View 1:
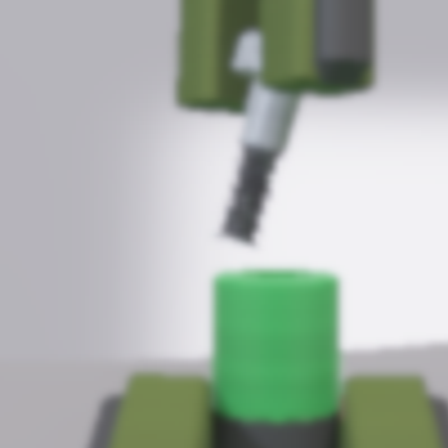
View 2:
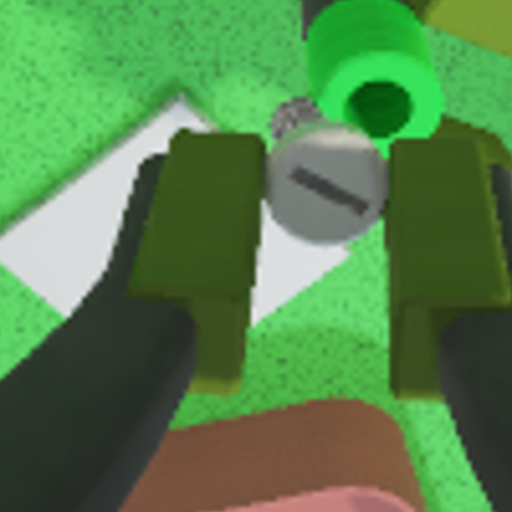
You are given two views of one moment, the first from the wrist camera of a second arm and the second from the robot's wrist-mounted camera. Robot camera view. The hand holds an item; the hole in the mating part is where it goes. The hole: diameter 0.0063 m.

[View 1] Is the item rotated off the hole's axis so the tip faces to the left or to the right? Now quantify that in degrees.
left, 15.0°
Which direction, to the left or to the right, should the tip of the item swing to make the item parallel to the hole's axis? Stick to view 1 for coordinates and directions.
right
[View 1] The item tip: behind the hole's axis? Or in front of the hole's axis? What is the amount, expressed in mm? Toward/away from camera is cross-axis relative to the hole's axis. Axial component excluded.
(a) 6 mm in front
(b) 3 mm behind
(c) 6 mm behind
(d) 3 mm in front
c
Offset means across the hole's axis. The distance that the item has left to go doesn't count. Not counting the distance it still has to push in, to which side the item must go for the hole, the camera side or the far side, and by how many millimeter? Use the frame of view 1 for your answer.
To the camera side, 6 mm.
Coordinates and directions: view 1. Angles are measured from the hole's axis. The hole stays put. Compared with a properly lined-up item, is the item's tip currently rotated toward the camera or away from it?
The tip is rotated 4.6° toward the camera.
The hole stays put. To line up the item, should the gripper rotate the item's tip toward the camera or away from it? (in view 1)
Rotate the tip 4.6° away from the camera.
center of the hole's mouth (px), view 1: [276, 273]
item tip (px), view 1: [236, 243]
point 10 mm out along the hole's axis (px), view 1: [277, 163]
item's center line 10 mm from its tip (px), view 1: [264, 142]
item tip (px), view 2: [297, 123]
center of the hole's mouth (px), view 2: [378, 109]
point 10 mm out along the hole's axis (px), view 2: [390, 167]
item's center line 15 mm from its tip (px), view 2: [321, 173]
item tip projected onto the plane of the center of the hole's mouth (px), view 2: [296, 111]
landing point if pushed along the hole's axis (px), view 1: [235, 265]
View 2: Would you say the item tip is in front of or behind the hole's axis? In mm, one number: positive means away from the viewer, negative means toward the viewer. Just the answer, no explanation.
-1
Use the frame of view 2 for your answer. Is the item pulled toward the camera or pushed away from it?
pulled
